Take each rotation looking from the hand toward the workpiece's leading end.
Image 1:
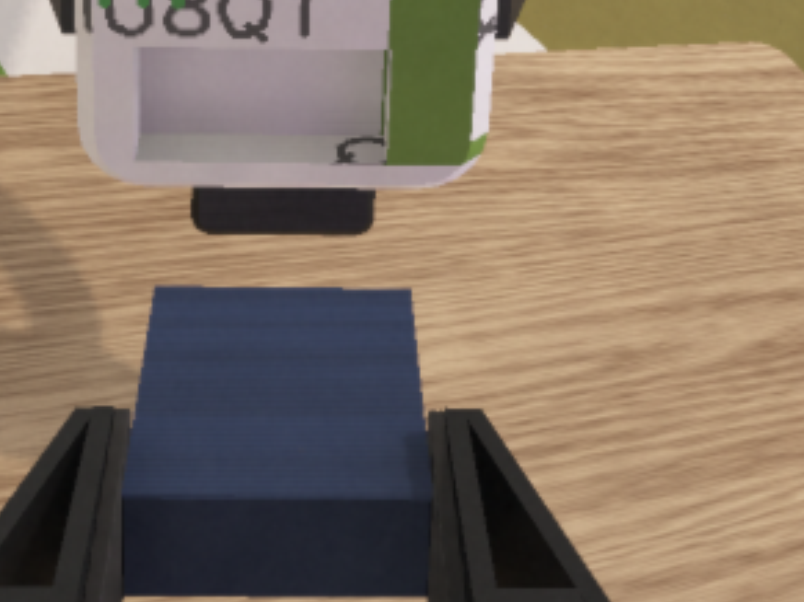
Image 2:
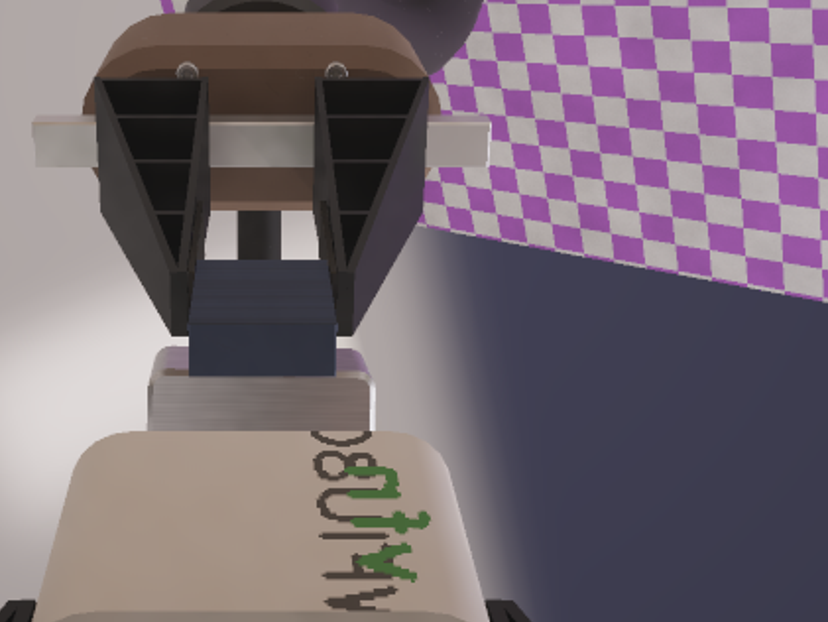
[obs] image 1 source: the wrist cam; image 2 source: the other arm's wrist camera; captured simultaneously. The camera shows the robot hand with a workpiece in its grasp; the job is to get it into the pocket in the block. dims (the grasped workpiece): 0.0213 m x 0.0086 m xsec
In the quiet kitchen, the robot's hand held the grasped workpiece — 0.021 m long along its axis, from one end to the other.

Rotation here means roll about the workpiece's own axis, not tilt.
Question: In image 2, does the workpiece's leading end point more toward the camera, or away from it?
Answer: toward
